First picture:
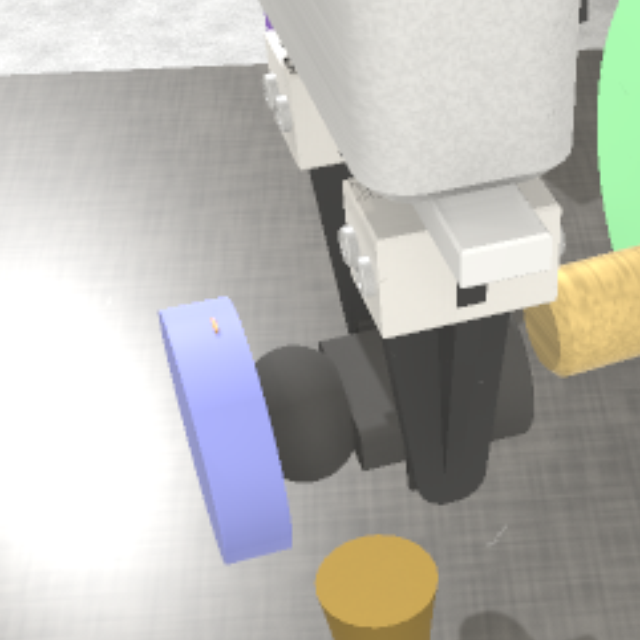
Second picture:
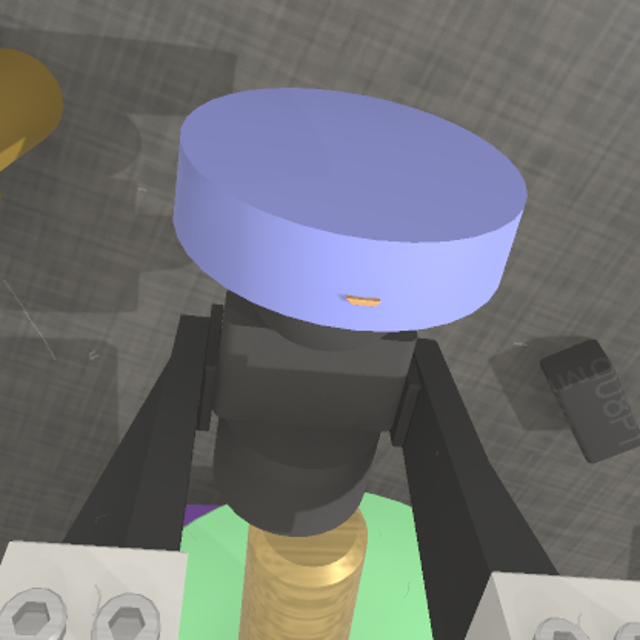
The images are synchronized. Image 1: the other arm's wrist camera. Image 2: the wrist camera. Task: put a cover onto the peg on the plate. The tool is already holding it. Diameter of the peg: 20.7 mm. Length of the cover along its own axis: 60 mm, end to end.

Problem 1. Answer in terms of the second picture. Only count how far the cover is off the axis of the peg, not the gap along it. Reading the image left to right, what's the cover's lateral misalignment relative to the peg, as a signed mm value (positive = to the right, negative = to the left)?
-5 mm

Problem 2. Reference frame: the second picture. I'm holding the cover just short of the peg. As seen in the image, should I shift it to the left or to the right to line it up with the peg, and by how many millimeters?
To the right, 5 mm

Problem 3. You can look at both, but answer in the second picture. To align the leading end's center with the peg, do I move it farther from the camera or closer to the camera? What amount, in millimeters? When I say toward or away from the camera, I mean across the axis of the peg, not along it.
3 mm closer

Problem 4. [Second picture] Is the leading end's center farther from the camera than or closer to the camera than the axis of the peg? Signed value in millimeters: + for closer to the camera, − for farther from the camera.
-3

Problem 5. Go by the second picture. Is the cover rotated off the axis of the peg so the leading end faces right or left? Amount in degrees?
3° left

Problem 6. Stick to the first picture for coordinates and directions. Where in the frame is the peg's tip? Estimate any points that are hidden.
[541, 327]

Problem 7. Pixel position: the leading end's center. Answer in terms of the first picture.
[509, 365]

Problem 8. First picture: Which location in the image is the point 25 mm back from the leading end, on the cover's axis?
[382, 395]

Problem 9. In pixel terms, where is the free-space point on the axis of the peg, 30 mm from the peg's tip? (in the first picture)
[393, 368]

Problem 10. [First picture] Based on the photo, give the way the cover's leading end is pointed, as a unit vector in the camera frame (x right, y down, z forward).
[0.94, -0.25, 0.24]

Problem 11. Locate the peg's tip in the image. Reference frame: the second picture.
[309, 520]

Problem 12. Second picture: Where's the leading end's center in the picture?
[289, 467]

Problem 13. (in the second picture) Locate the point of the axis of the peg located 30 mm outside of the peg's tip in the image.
[329, 386]

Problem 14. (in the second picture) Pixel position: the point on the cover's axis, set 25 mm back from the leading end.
[312, 353]

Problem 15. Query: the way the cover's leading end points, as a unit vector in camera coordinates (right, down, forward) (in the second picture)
[-0.15, 0.90, 0.42]

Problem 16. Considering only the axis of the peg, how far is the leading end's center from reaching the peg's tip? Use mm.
8 mm

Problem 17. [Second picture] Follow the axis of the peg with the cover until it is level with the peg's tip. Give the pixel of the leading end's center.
[285, 502]

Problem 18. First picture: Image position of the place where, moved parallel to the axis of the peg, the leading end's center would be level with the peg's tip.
[550, 354]
